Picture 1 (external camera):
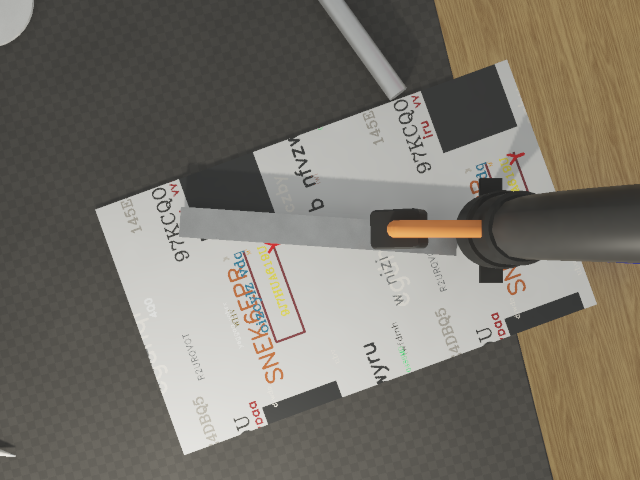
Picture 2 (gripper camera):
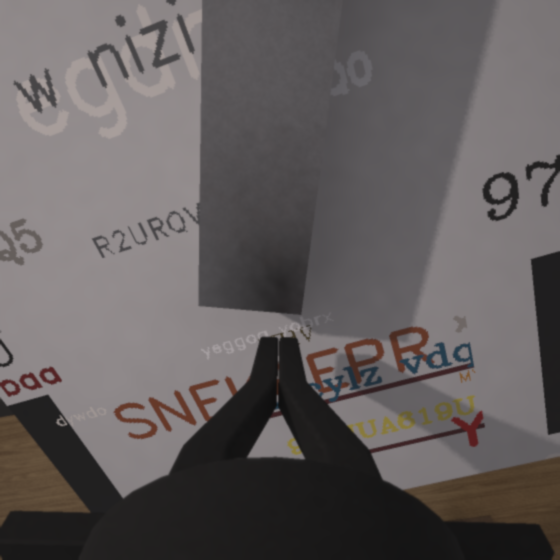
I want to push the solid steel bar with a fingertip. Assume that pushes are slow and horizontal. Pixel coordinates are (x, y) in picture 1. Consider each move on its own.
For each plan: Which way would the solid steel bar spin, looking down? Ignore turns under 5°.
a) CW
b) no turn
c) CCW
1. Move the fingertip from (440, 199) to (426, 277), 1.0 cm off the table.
a
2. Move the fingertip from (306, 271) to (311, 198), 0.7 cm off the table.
a
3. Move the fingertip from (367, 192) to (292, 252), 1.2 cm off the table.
b
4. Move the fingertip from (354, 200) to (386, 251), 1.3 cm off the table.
a
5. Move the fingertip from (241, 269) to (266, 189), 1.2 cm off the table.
a
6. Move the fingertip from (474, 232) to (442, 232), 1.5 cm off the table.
b
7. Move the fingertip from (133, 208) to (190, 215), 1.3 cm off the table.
b
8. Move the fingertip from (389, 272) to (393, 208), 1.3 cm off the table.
c
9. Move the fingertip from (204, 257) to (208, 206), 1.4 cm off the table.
a
